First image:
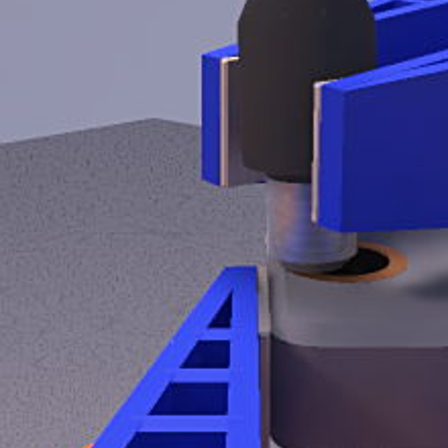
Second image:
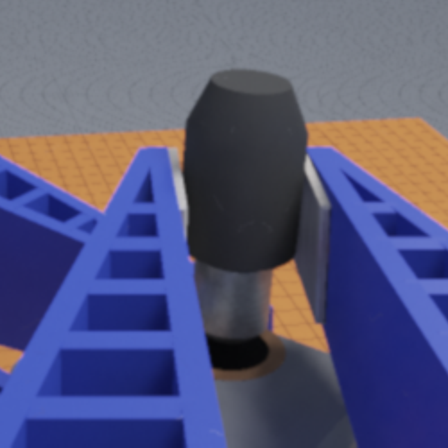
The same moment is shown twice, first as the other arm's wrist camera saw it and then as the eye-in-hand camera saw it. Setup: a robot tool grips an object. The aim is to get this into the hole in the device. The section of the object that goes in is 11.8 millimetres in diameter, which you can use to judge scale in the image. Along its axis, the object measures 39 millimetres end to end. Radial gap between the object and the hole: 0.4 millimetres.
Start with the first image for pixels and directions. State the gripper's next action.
Swing the object's tail end 2.1° right and 2.1° toward the camera, pivoting on its tip. Shift the object 4.0 mm right and 2.5 mm away from the camera. Then guide it straight in.
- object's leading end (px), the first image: (312, 263)
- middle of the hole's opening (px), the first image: (342, 260)
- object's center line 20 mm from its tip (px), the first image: (308, 114)
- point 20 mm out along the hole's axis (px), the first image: (345, 114)
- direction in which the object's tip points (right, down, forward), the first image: [0.03, 0.98, 0.19]
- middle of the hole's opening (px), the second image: (226, 347)
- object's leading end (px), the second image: (227, 328)
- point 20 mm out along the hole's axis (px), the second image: (231, 221)
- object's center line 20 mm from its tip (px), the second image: (239, 205)
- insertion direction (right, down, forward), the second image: [-0.01, 0.97, 0.24]
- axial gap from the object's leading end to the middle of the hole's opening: 0.4 mm
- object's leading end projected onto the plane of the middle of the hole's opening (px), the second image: (227, 330)
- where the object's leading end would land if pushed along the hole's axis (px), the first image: (312, 266)

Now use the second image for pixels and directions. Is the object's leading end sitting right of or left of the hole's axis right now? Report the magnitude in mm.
right, 0.1 mm
